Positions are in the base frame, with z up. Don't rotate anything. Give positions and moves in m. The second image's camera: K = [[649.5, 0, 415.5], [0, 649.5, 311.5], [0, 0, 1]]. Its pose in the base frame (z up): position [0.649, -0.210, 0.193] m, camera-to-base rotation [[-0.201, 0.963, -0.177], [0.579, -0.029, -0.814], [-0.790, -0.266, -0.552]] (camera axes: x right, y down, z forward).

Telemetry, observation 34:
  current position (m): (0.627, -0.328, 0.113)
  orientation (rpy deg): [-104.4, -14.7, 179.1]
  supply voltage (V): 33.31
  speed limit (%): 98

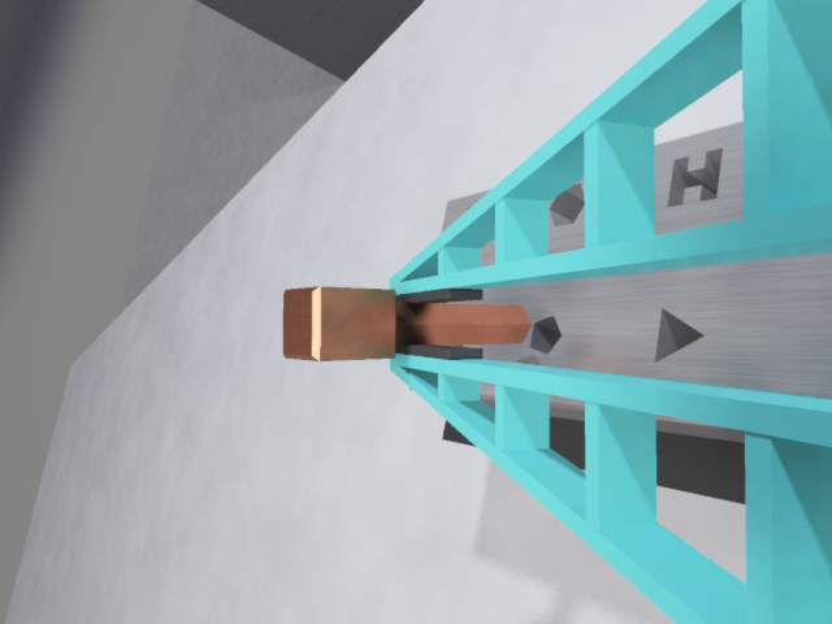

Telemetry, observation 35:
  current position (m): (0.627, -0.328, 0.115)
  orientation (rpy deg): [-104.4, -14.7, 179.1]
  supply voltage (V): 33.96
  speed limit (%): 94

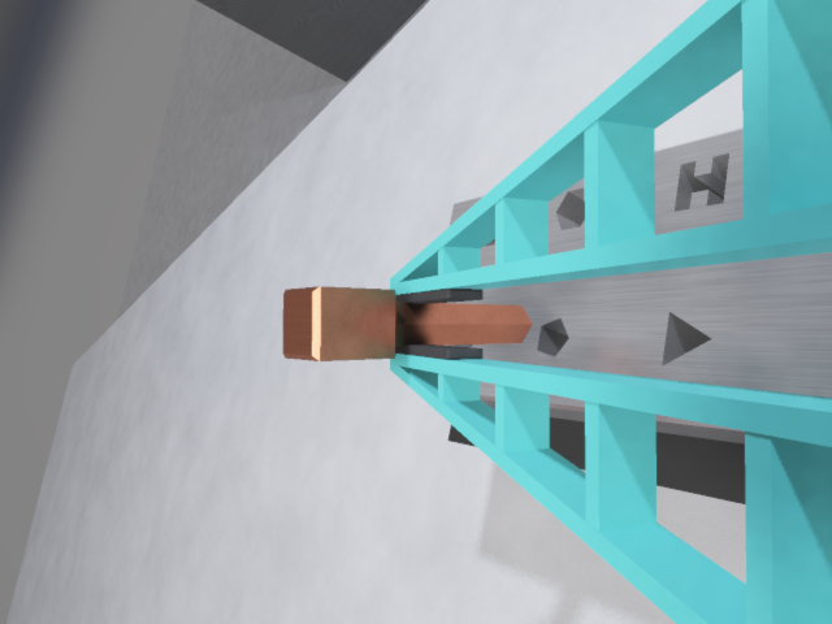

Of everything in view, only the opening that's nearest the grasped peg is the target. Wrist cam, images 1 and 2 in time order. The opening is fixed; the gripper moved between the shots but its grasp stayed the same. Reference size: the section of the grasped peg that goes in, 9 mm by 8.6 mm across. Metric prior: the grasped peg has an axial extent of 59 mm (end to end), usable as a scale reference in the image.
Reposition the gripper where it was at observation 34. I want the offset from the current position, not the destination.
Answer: (0.000, 0.000, -0.002)
